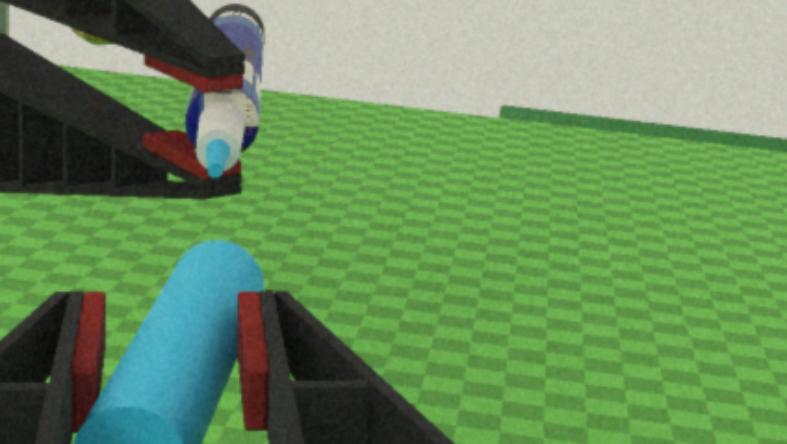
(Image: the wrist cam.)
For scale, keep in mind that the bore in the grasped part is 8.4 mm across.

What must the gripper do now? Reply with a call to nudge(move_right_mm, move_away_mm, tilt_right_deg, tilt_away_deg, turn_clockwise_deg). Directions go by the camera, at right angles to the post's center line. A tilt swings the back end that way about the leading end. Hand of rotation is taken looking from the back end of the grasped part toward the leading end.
nudge(-2.4, -5.2, 8, -2, 0)
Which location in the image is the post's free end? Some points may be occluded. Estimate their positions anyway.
[215, 170]
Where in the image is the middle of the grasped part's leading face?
[219, 282]
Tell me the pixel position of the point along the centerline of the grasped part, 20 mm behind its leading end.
[187, 347]
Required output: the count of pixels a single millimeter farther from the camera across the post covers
6.8
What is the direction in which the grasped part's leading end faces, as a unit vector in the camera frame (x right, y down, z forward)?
[0.11, -0.23, 0.97]
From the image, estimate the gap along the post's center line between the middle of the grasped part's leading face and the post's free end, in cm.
3.1
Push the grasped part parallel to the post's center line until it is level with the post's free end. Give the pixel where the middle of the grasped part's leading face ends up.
[227, 207]
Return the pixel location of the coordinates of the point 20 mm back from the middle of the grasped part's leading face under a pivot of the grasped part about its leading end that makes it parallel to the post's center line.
[212, 346]
